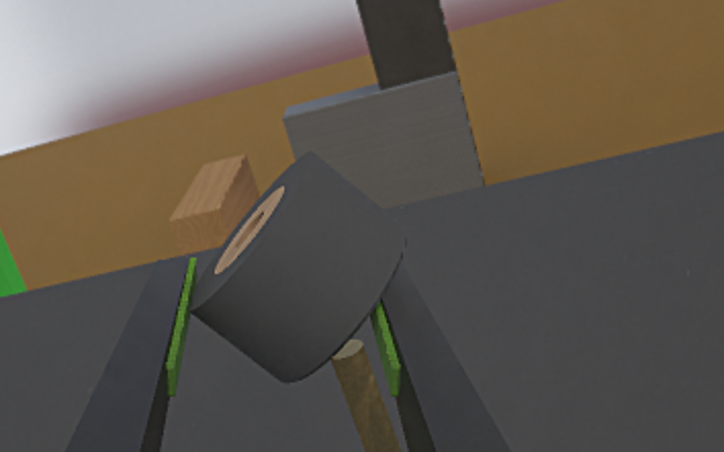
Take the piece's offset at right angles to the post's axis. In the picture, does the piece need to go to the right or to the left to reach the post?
It needs to go to the left.
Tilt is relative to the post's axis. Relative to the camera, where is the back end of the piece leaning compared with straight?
Away from the camera
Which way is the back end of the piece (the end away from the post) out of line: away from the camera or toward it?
Away from the camera
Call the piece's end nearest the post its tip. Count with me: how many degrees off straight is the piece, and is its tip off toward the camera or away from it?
5.1 degrees, toward the camera.
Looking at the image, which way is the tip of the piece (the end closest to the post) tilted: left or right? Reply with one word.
right
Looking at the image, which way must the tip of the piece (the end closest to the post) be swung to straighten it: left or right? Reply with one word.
left
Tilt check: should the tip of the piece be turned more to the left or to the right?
left
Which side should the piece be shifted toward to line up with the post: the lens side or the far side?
the far side
